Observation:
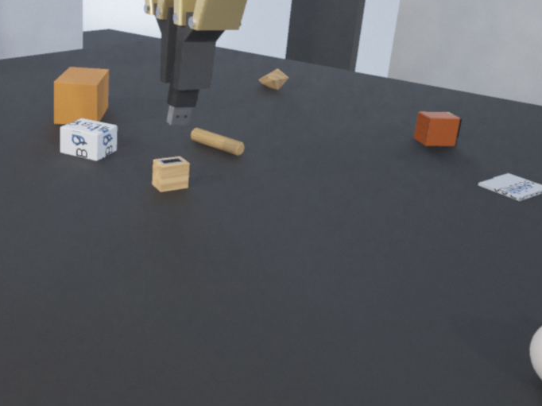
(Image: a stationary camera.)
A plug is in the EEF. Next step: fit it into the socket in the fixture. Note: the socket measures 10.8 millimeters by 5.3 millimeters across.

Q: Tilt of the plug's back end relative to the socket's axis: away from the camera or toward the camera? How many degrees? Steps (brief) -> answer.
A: Tip at (177, 123)
10 mm back along its center line: (181, 105)
If it were straight, that would be at (178, 104)
The difference has a component of 0.4 px toward the camera
At about 0.52 px/mm, that's 0.4 / 0.52 = 0.8 mm
Its back end leans asin(0.8 / 10) = 5° that way, so its tip points away from the camera
So: toward, 5 deg

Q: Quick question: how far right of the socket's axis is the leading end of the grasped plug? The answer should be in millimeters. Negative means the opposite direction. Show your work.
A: Tip at (177, 123), socket at (171, 161)
Gap along the axis ≈ 21.4 mm
Pushed straight in, it lands at (175, 162)
Its miss has a component of 4.1 px right
Scale that way ≈ 1.91 px/mm
Offset = 4.1 / 1.91 = 2.1 mm
So: +2.1

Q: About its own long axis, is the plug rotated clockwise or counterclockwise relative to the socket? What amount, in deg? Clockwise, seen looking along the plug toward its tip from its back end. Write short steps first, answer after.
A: Across its tip, its midline runs from (168, 123) to (186, 123)
Matched to the socket, that would run from (168, 123) to (186, 123)
So it's rolled about 0°
So: 0 deg

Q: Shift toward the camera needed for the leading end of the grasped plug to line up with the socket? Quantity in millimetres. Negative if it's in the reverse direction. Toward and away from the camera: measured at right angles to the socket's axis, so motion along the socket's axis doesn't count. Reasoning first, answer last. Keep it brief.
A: Tip at (177, 123), socket at (171, 161)
Gap along the axis ≈ 21.4 mm
Pushed straight in, it lands at (175, 162)
Its miss has a component of 1.4 px toward the camera
Scale that way ≈ 0.67 px/mm
Offset = 1.4 / 0.67 = 2.1 mm
So: -2.1

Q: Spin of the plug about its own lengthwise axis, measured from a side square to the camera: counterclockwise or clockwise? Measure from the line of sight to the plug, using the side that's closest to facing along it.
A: counterclockwise

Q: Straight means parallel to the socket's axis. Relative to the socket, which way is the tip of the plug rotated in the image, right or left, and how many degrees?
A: Left, 7 degrees

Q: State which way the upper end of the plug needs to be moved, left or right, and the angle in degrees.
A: Left, 7 degrees

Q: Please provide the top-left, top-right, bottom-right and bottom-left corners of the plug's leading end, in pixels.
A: (166, 121), (184, 121), (188, 125), (170, 125)

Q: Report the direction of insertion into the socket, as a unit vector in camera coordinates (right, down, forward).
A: [-0.06, 0.96, 0.29]

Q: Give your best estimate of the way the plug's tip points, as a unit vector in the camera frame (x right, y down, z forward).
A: [-0.18, 0.92, 0.36]
